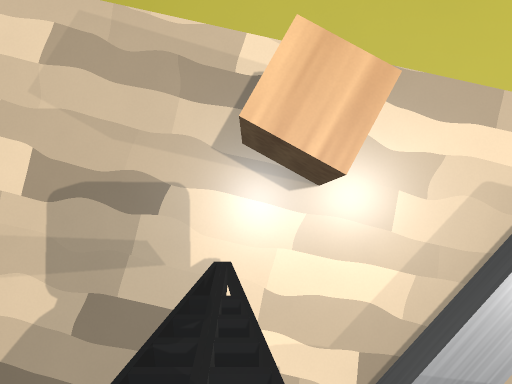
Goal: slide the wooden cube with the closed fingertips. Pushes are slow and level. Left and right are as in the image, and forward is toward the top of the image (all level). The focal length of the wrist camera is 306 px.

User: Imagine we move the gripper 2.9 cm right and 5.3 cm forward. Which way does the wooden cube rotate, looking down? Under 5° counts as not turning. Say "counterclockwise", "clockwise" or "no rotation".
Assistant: no rotation
